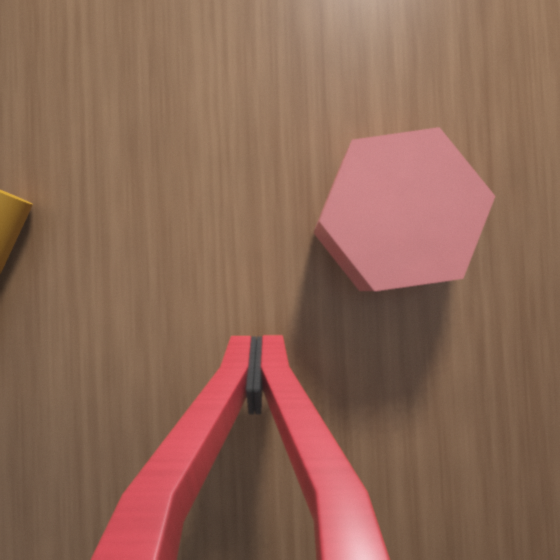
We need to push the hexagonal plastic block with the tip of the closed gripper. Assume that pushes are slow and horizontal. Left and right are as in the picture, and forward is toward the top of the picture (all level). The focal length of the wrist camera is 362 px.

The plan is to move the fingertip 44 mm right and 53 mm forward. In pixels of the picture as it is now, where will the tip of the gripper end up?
(371, 211)

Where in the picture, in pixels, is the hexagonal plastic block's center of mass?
(396, 216)

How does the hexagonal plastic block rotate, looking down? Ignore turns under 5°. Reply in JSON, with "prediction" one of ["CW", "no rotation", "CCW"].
{"prediction": "CW"}
